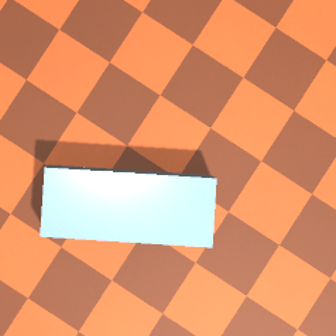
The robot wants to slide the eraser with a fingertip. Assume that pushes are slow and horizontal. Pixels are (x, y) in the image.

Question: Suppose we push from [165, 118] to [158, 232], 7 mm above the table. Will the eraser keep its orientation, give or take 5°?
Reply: No.
